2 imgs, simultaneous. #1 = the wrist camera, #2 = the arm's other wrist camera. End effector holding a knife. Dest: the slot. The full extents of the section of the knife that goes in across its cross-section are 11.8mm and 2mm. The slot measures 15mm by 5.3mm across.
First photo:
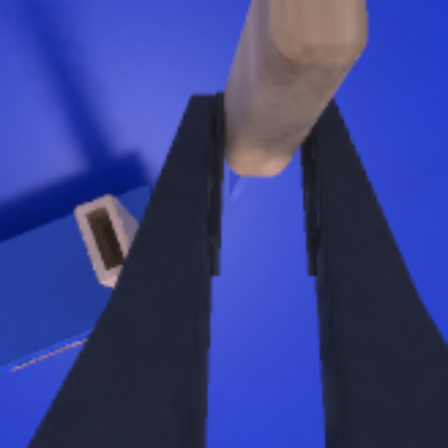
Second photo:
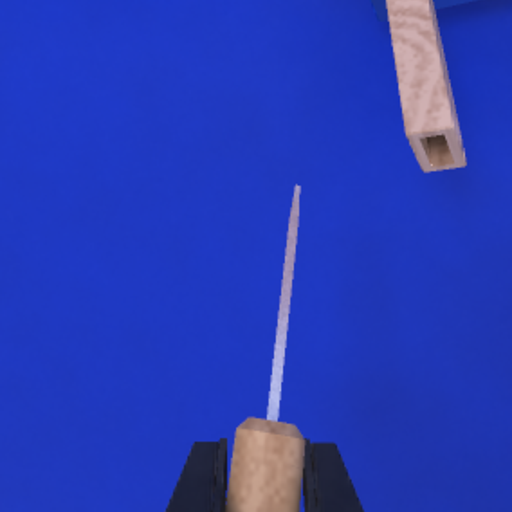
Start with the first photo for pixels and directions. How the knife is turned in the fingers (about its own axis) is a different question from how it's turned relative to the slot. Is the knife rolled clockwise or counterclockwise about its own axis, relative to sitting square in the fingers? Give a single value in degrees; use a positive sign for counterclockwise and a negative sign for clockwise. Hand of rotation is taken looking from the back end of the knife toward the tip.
0
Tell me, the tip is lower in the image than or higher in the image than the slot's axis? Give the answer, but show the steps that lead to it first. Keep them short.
Tip at (231, 179), slot at (105, 238)
Gap along the axis ≈ 4.5 mm
Pushed straight in, it lands at (231, 182)
Its miss has a component of 55.9 px toward the top of the picture
Scale that way ≈ 4.04 px/mm
Offset = 55.9 / 4.04 = 13.8 mm
Final answer: higher
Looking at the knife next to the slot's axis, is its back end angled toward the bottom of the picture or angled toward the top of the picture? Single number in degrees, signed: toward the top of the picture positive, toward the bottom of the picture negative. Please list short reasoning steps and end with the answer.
Tip at (231, 179)
50 mm back along its center line: (258, 120)
If it were straight, that would be at (226, 136)
The difference has a component of 15.7 px toward the top of the picture
At about 5.05 px/mm, that's 15.7 / 5.05 = 3.1 mm
Its back end leans asin(3.1 / 50) = 4° that way, so its tip points toward the bottom of the picture
Final answer: 4
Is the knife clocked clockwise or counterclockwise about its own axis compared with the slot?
clockwise
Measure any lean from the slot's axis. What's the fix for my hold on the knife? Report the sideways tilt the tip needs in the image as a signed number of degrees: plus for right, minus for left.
7°
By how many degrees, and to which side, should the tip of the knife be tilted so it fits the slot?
7° to the right
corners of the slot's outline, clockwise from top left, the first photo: (85, 213), (105, 205), (126, 262), (106, 270)
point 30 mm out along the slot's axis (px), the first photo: (84, 223)
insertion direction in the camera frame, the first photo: [0.01, 0.23, 0.97]
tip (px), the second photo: (296, 193)
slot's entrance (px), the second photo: (437, 151)
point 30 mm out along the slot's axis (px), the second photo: (463, 294)
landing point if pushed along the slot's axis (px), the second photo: (296, 175)
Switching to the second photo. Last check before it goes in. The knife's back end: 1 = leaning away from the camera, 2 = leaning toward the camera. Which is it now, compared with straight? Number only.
1
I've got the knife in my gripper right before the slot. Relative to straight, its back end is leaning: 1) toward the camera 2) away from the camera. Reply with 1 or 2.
2
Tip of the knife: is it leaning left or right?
Right.
